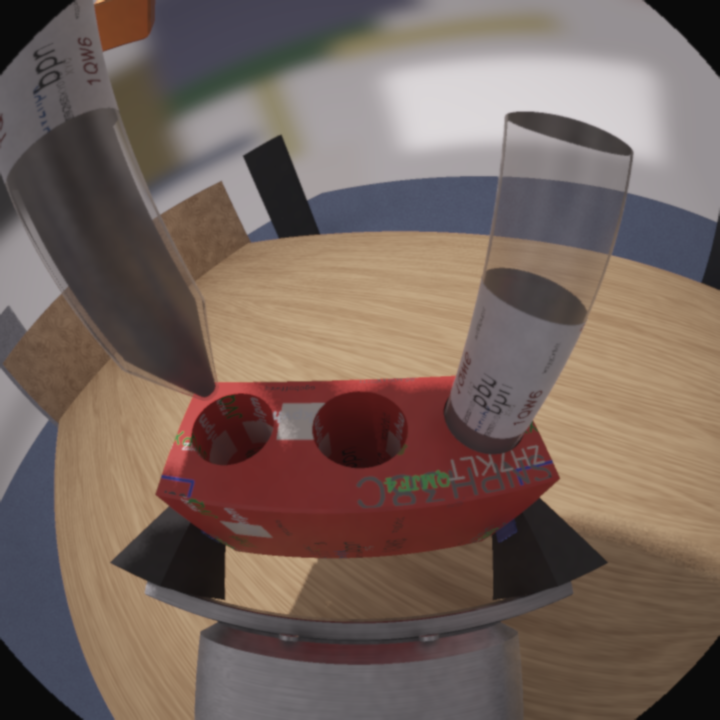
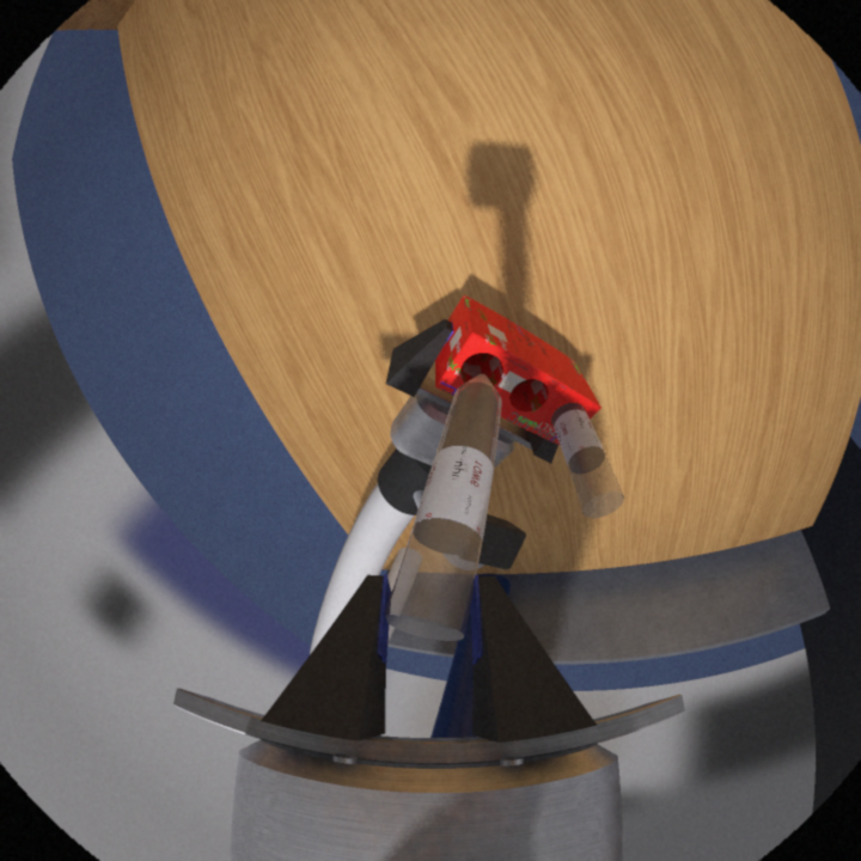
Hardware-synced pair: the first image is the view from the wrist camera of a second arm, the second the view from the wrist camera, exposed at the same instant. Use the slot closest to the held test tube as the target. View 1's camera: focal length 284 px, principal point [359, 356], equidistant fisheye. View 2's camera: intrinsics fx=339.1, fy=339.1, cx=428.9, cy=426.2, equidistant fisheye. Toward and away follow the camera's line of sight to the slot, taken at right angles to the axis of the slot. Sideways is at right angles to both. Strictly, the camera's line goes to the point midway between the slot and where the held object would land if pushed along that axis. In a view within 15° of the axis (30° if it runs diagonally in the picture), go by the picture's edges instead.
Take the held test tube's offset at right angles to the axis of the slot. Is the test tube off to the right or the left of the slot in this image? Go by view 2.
The left
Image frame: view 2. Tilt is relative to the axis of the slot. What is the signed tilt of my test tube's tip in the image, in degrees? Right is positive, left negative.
12°
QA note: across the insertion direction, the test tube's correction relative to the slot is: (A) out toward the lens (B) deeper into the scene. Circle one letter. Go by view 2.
B
